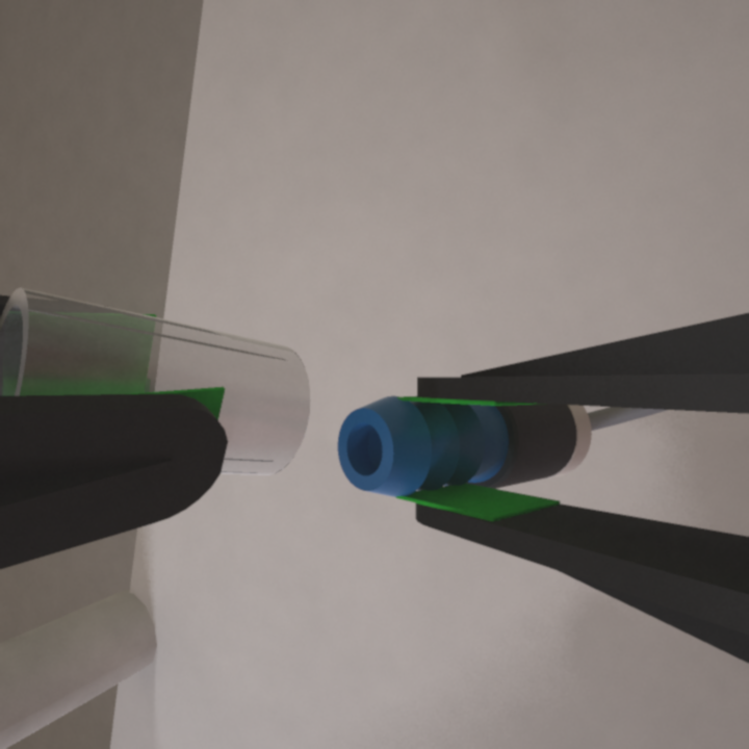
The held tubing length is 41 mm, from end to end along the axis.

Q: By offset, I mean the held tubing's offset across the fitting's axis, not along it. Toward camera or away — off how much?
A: 13 mm away from the camera.

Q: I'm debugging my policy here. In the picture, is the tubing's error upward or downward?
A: Upward

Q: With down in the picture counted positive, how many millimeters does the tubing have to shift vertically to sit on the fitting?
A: 8 mm

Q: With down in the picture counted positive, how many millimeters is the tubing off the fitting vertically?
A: -8 mm

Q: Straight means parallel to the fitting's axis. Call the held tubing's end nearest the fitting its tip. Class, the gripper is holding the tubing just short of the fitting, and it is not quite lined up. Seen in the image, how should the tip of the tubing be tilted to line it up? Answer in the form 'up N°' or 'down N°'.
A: up 8°
